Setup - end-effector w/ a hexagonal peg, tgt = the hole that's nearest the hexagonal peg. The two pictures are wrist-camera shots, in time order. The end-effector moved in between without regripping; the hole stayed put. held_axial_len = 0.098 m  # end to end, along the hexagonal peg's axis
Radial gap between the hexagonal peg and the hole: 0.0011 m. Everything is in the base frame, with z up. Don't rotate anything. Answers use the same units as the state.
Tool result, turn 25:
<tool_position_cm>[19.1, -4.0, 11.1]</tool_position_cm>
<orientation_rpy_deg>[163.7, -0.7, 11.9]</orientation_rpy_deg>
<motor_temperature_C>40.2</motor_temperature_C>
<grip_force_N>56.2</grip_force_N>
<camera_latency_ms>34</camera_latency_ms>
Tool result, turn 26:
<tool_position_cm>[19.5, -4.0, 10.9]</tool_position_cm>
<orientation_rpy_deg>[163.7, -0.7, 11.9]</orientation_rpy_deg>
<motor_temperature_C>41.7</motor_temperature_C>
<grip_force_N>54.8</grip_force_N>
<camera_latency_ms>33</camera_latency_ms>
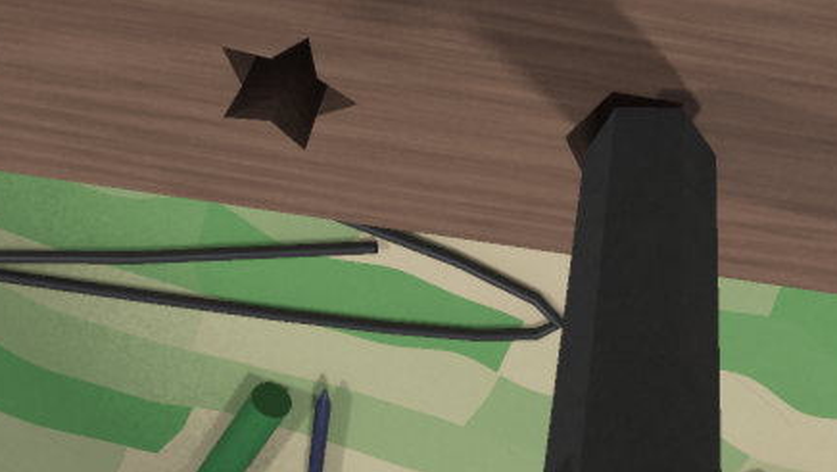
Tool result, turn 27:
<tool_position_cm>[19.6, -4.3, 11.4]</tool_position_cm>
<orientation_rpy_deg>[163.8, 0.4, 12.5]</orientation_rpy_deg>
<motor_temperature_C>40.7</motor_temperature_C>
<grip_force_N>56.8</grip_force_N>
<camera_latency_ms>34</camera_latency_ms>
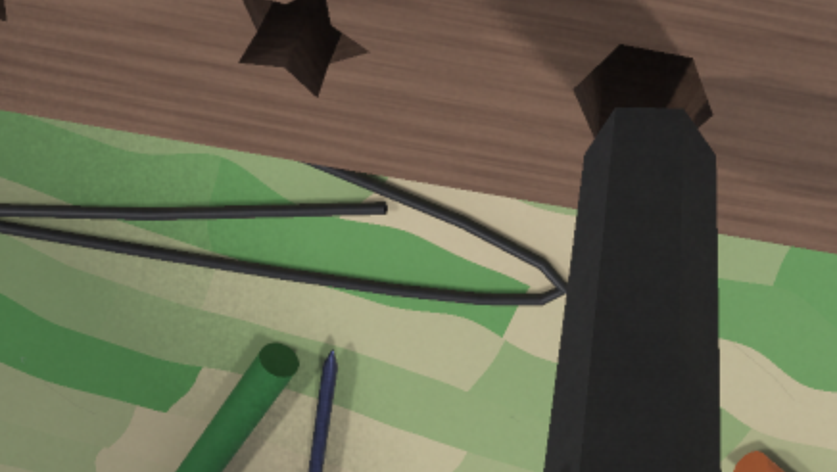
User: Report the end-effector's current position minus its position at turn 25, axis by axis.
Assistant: [0.5, -0.3, 0.3]

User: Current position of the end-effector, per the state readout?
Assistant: [19.6, -4.3, 11.4]
